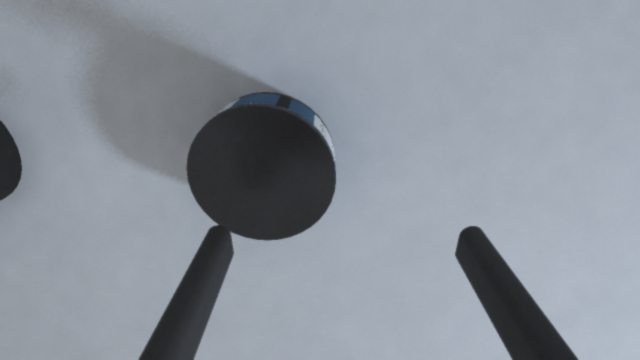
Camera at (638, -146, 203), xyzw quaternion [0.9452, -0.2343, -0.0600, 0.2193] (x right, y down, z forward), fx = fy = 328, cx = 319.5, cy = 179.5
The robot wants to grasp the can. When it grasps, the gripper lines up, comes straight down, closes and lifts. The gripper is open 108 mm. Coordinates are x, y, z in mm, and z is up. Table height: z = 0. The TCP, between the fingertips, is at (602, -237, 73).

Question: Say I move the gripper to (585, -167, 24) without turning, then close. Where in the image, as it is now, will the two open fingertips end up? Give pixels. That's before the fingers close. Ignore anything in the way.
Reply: (158, 106) and (354, 106)

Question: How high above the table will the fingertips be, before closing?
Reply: 24 mm

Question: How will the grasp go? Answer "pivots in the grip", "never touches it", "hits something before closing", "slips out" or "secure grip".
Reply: slips out

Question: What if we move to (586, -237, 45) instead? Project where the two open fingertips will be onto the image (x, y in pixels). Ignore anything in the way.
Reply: (223, 221) and (412, 222)

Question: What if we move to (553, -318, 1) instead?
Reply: (262, 281) and (396, 282)
